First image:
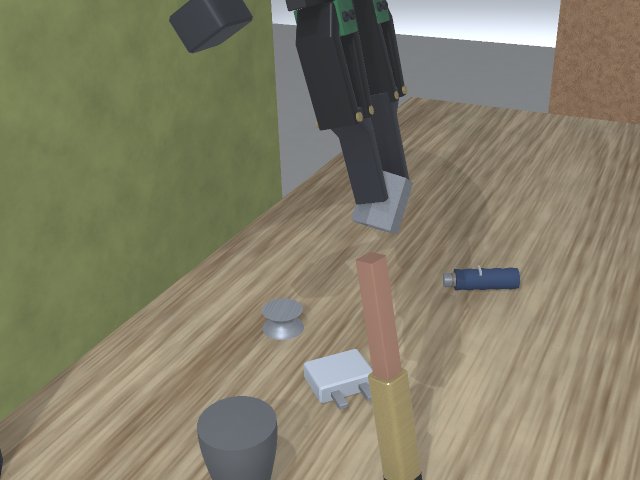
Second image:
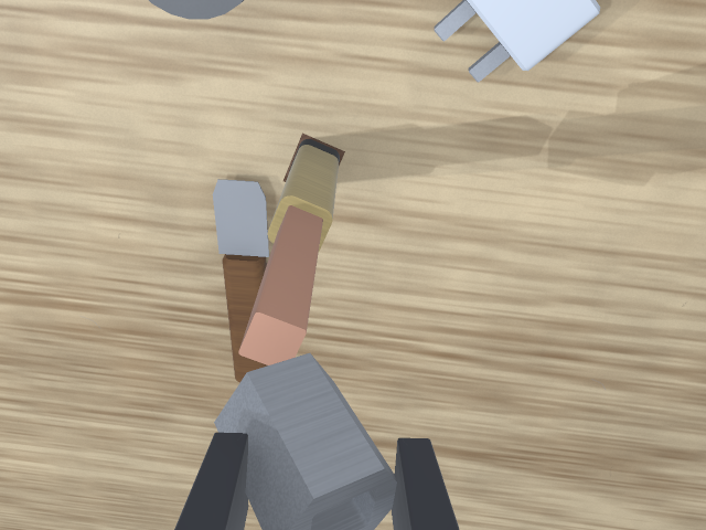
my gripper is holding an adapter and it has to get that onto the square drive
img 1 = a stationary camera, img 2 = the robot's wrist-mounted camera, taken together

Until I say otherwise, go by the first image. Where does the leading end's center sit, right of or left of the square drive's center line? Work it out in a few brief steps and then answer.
Leading end at (374, 227), square drive at (370, 257)
Gap along the axis ≈ 17.2 mm
Pushed straight on, it lands at (378, 255)
Its miss has a component of 7.8 px right
Scale that way ≈ 1.79 px/mm
Offset = 7.8 / 1.79 = 4.4 mm
=> Right
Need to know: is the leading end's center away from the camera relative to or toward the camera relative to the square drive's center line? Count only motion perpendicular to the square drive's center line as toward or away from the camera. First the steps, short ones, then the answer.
The first image: leading end at (374, 227), square drive at (370, 257)
The second image: leading end at (276, 400), square drive at (272, 342)
Let g be the gap along the axis, d the offset away from the first image's camera, and s the offset to the right in the first image
s ≈ 4.3 mm
In the first image it looks 16.4 mm out along the axis: 0.92 g + 0.38 d = 16.4
In the second image it looks 3.6 mm across the axis (right is positive): 0.81 d + 0.59 s = 3.6
Solving: g = 17.3 mm, d = 1.3 mm
=> Away
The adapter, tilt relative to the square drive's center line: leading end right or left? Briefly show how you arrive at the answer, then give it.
Leading end at (374, 227)
20 mm back along its center line: (384, 192)
If it were straight, that would be at (369, 193)
The difference has a component of 15.4 px right
At about 1.83 px/mm, that's 15.4 / 1.83 = 8.4 mm
Its rear end leans asin(8.4 / 20) = 25° that way, so its leading end points left
=> Left
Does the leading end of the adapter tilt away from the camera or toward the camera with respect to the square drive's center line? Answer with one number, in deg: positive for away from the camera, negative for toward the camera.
-23
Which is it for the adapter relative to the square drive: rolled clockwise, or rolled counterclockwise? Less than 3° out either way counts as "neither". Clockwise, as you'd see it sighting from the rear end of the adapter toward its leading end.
Counterclockwise
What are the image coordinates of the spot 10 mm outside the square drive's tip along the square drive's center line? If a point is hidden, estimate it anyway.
(368, 241)
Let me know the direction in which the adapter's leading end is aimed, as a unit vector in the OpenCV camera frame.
[-0.29, 0.96, -0.03]
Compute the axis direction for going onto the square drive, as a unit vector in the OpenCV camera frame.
[0.16, 0.93, 0.34]
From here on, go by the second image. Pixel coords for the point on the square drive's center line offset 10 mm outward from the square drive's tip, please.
(266, 366)
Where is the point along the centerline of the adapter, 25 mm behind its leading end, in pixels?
(330, 498)
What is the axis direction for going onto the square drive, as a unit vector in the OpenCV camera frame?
[0.01, -0.42, 0.91]
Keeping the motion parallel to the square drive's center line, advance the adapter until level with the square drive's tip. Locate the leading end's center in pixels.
(284, 355)
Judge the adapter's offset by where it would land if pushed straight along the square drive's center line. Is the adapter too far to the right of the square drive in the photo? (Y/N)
Y
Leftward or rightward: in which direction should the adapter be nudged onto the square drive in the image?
Leftward
